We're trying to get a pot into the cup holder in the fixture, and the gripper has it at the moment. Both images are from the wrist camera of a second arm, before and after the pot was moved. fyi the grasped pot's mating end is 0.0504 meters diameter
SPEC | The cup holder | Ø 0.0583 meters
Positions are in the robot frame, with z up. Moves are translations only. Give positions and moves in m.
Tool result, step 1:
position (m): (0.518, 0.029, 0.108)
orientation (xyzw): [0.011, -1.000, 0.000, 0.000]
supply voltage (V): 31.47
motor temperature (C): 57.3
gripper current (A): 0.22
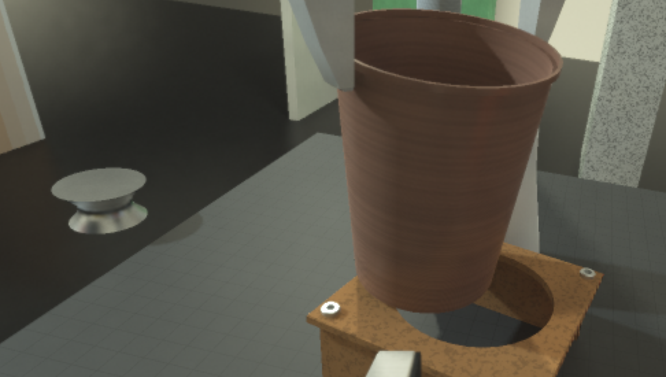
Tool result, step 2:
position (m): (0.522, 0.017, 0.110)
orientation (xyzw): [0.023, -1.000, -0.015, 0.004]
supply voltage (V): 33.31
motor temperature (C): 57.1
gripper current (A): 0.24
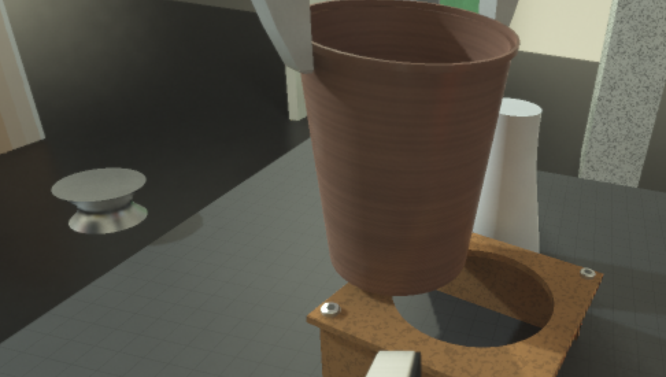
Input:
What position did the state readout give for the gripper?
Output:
(0.522, 0.017, 0.110)
